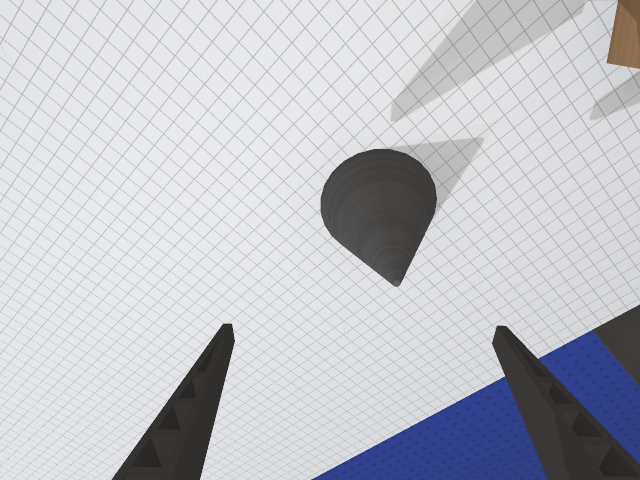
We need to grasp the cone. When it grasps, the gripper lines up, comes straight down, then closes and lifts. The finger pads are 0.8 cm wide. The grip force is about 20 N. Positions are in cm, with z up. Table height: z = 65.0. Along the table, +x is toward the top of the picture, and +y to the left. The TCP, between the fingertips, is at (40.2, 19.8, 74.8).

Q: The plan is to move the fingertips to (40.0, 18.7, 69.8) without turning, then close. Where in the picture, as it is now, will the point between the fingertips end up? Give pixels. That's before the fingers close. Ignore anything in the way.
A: (379, 255)

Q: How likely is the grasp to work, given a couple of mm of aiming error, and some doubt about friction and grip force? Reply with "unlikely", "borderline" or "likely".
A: likely

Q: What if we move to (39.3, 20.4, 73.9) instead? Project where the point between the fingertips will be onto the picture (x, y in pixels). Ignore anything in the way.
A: (342, 333)

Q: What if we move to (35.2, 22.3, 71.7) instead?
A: (297, 365)

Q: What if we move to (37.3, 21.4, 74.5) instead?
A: (316, 384)

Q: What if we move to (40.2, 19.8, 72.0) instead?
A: (357, 282)

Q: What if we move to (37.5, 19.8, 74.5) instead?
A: (358, 382)

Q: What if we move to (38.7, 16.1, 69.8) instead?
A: (434, 281)

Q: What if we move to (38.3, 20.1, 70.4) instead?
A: (347, 295)

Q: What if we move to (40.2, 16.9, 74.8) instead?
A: (451, 335)
